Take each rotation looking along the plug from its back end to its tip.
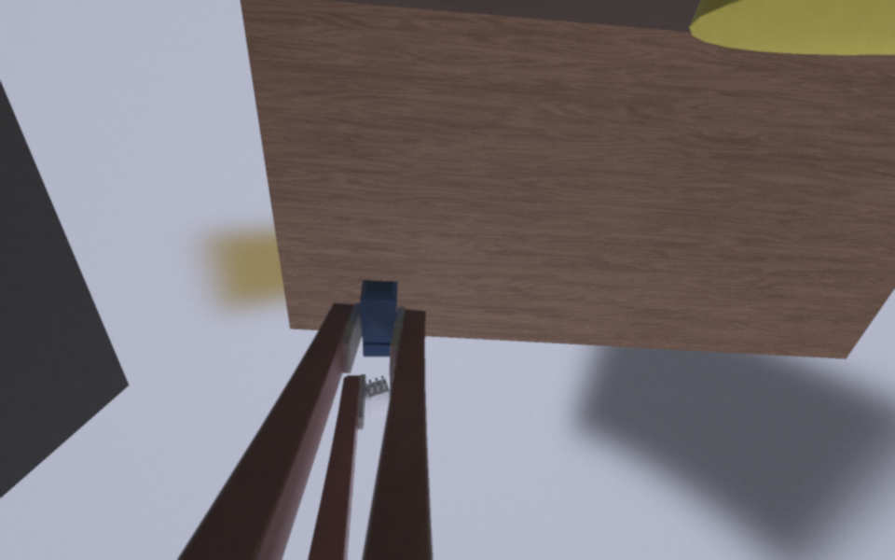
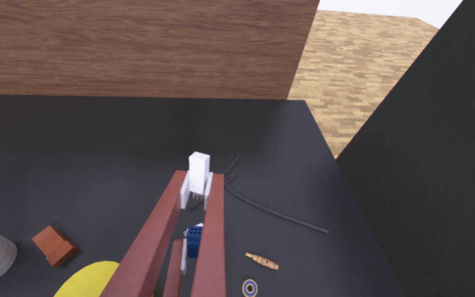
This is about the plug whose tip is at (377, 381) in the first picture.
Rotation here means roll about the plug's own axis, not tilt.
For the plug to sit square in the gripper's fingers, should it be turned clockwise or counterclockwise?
Counterclockwise
